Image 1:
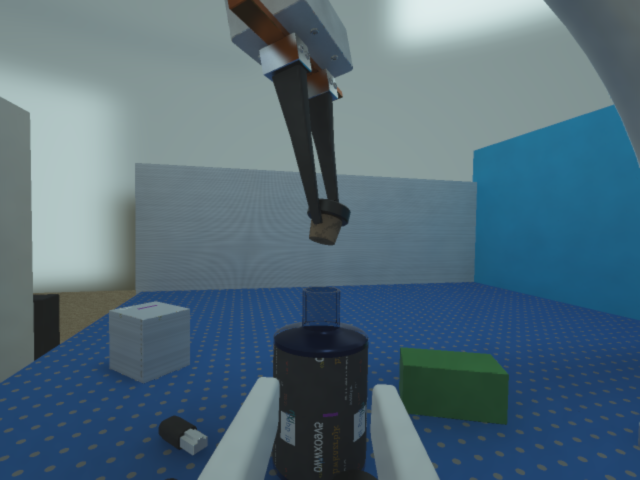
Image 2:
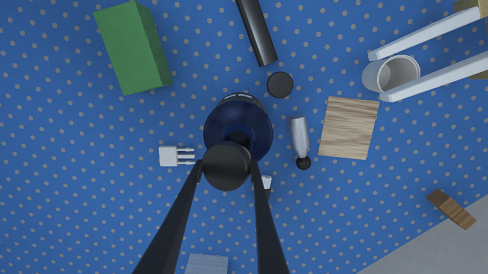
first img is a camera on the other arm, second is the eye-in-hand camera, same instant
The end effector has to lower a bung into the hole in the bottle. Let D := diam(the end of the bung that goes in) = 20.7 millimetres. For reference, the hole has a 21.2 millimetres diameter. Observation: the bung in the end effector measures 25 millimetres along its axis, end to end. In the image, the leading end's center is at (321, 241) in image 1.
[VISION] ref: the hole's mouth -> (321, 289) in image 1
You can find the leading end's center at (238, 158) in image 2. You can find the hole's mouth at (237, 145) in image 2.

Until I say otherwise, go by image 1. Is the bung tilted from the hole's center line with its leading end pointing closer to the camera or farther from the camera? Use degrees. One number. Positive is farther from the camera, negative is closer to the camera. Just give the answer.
-16
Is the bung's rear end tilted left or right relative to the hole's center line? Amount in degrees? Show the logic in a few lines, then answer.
Leading end at (321, 241)
20 mm back along its center line: (328, 213)
If it were straight, that would be at (322, 210)
The difference has a component of 6.7 px right
At about 1.49 px/mm, that's 6.7 / 1.49 = 4.5 mm
Its rear end leans asin(4.5 / 20) = 13° that way, so its leading end points left
So: Right, 13°
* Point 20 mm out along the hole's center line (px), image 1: (321, 259)
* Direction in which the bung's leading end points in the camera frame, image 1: [-0.24, 0.94, -0.23]
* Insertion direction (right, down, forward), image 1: [-0.01, 1.00, 0.03]
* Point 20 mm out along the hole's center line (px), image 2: (236, 153)
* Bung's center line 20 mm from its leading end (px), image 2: (226, 165)
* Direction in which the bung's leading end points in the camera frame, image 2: [0.34, -0.15, 0.93]
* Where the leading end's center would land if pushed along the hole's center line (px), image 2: (239, 144)
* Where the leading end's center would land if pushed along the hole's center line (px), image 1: (321, 290)
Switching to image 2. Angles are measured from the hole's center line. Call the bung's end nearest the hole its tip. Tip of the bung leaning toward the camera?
No
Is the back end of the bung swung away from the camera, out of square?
No
